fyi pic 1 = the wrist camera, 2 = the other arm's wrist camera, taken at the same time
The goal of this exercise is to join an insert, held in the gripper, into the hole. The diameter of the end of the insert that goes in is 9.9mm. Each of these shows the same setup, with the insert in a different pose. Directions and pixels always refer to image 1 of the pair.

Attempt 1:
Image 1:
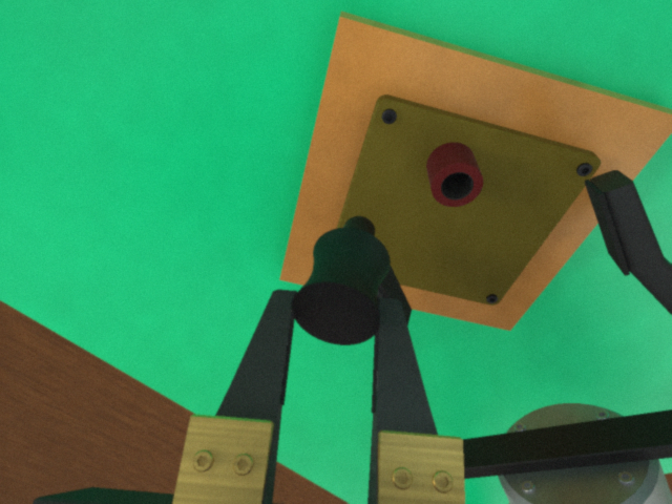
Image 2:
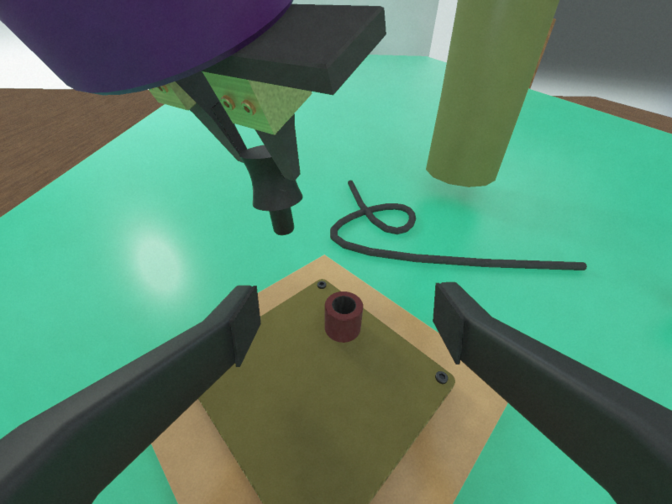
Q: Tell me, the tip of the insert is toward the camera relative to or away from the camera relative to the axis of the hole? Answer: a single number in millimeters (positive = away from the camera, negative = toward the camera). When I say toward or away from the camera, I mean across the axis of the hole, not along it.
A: -9.1

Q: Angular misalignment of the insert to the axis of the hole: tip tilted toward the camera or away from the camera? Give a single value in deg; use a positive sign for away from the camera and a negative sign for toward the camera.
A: +2

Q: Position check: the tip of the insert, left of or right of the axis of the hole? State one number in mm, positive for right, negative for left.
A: -33.4
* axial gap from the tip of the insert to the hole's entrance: 28.8 mm

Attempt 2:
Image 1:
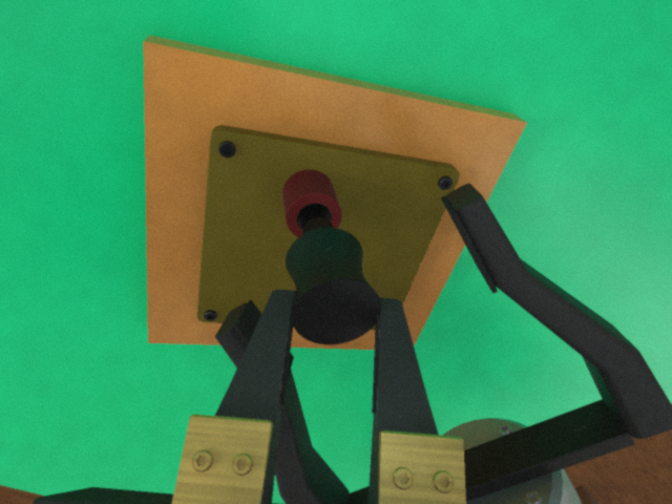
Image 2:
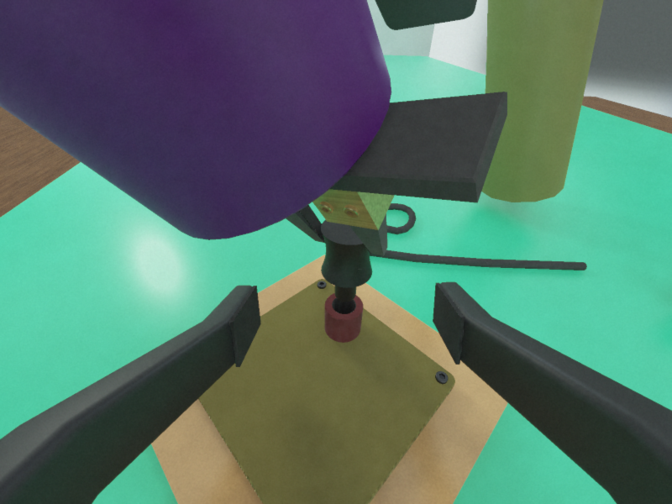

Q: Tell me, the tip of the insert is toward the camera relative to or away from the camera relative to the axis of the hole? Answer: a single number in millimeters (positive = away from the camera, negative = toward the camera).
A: -0.1

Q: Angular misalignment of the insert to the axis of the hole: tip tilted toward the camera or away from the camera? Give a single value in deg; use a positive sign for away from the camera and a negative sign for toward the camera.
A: 0

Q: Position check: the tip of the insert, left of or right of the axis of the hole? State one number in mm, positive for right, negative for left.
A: +0.2
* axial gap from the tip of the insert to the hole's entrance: 6.6 mm

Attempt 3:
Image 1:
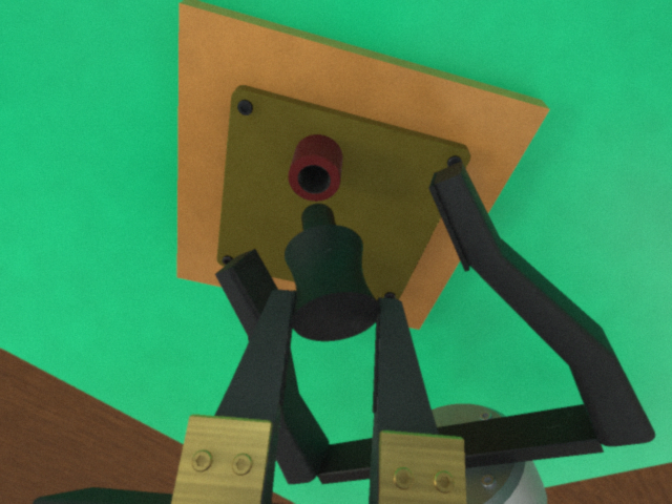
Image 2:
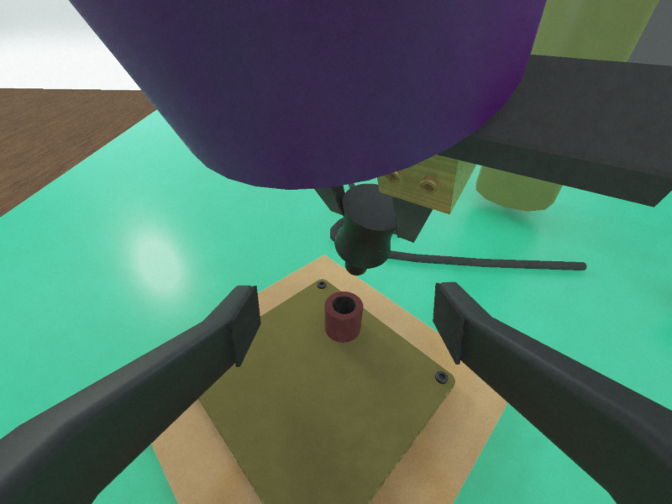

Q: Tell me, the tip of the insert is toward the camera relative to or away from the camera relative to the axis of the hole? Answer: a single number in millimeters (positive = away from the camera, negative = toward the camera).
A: -2.7

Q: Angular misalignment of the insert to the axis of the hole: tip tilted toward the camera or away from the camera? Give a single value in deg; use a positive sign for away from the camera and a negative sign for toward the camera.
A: -7

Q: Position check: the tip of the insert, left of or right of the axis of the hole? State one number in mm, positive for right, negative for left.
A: +2.8
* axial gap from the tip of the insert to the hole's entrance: 23.8 mm
